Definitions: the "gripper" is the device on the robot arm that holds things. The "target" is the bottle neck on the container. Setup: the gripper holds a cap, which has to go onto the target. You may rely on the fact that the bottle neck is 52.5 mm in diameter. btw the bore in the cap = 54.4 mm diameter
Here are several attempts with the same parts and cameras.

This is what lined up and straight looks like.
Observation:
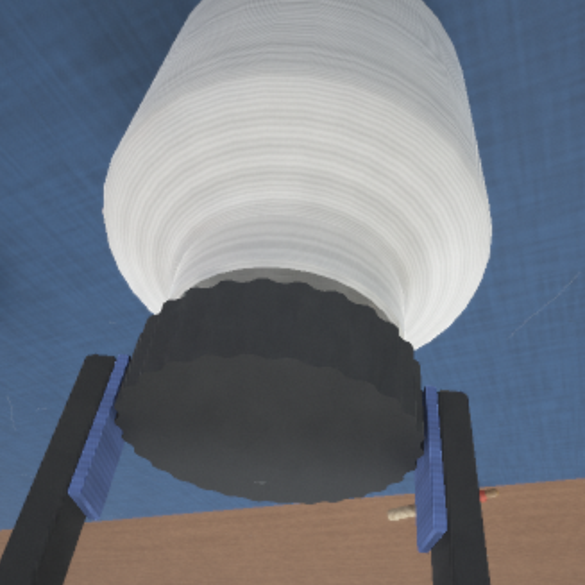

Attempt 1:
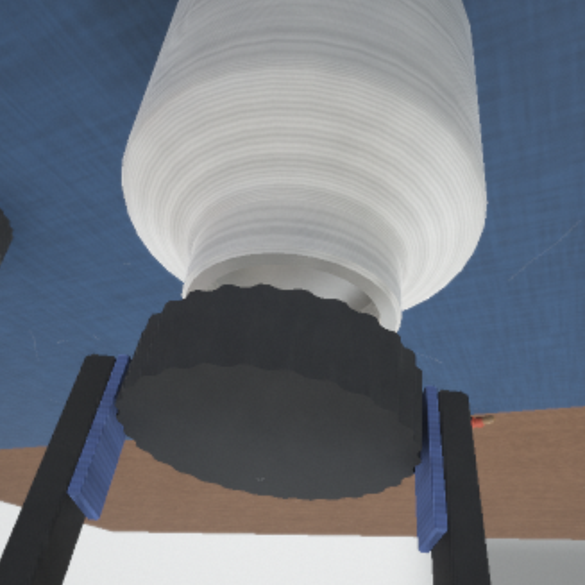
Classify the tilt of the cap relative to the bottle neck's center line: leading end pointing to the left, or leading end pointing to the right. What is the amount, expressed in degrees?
right, 3 deg
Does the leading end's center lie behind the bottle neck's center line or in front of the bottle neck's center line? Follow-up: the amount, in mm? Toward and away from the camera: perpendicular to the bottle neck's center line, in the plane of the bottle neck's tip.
in front, 9 mm
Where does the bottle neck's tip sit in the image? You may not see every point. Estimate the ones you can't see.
(291, 320)
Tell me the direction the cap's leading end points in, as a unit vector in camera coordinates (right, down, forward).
[0.12, -0.82, 0.55]

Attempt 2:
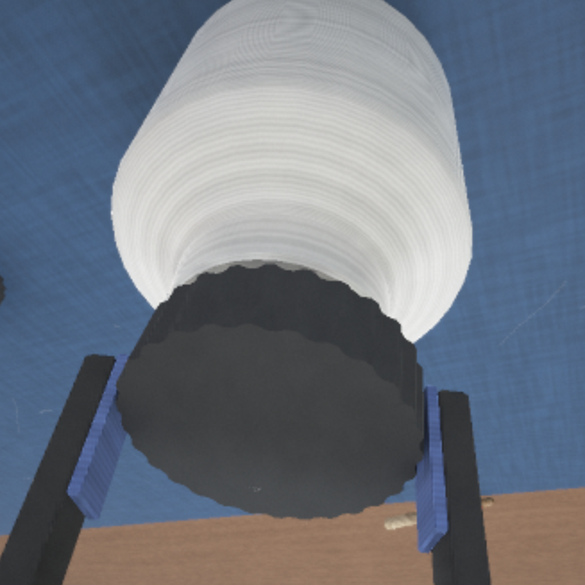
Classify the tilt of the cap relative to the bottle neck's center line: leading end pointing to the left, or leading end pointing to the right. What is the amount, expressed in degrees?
right, 4 deg
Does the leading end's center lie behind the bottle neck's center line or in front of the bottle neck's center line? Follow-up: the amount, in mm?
in front, 5 mm
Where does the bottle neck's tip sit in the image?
(275, 343)
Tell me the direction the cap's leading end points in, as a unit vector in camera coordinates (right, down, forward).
[0.14, -0.69, 0.71]

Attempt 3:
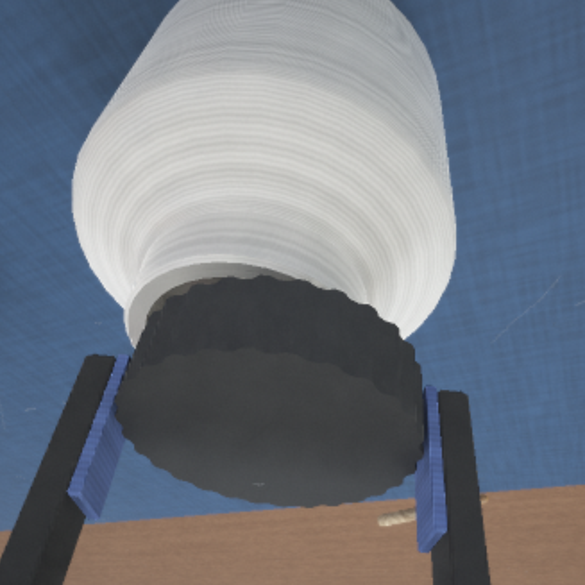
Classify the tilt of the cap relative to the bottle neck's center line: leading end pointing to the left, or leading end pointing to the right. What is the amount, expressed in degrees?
right, 1 deg
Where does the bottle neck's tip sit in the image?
(244, 349)
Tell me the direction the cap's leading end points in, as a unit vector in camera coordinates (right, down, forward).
[0.10, -0.78, 0.62]

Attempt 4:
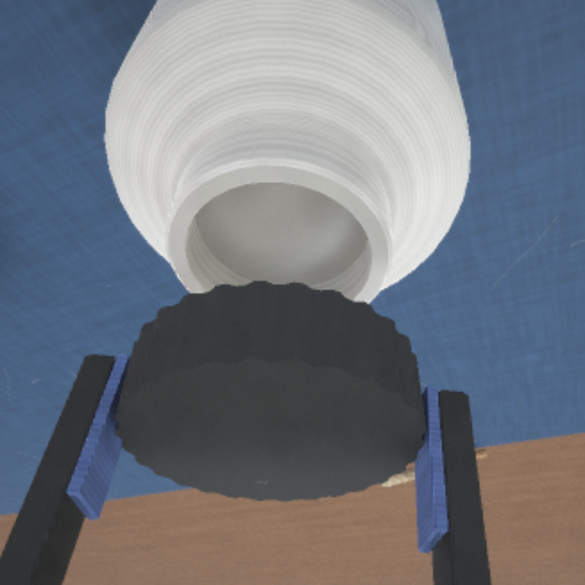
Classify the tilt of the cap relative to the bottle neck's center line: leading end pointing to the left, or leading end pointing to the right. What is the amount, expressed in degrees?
left, 2 deg
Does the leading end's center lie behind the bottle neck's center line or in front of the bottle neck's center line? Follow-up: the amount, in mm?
behind, 6 mm
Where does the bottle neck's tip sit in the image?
(278, 262)
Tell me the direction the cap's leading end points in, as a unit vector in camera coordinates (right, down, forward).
[0.01, -0.81, 0.59]

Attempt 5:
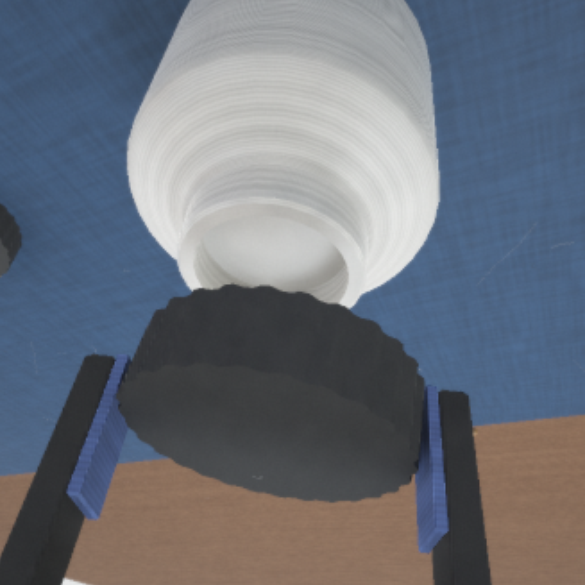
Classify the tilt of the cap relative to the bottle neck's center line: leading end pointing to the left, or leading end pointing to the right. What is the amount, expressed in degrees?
right, 6 deg
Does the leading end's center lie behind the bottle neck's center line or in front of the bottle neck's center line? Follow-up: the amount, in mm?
in front, 16 mm
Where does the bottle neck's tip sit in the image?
(271, 275)
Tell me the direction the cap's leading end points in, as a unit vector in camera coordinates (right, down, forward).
[0.19, -0.82, 0.54]

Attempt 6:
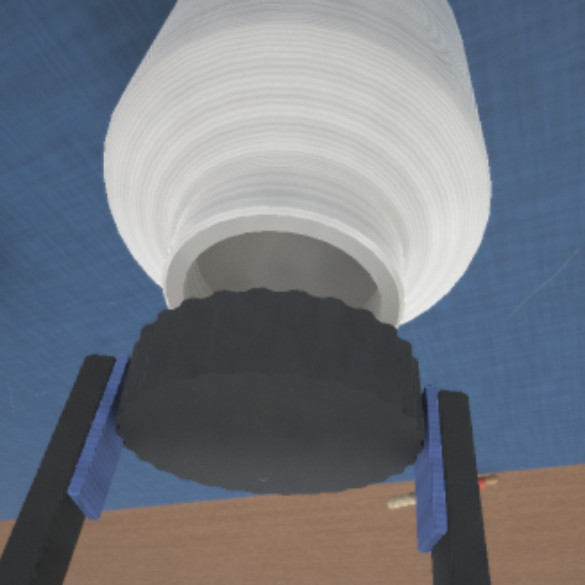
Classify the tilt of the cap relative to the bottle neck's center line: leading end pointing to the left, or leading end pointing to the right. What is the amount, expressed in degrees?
left, 3 deg
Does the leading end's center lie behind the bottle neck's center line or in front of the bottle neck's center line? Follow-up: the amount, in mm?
behind, 5 mm
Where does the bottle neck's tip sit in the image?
(282, 309)
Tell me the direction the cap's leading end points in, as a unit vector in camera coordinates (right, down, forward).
[0.03, -0.84, 0.54]

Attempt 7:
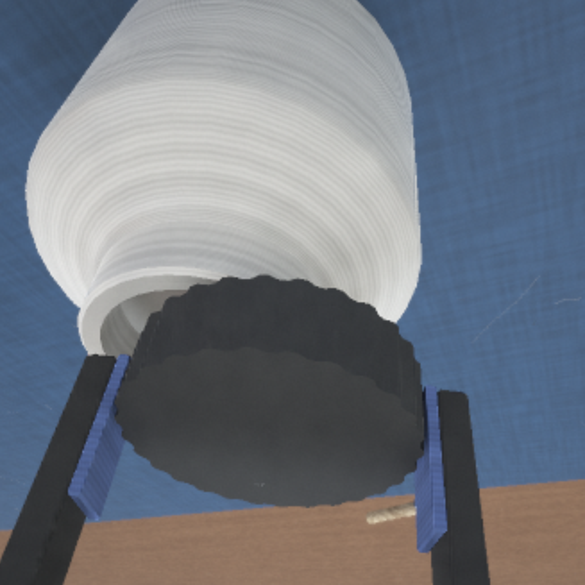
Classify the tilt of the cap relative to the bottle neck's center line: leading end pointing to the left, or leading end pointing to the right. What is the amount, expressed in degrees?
right, 1 deg
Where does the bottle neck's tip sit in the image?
(204, 360)
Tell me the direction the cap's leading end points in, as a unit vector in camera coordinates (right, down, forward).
[0.09, -0.78, 0.62]
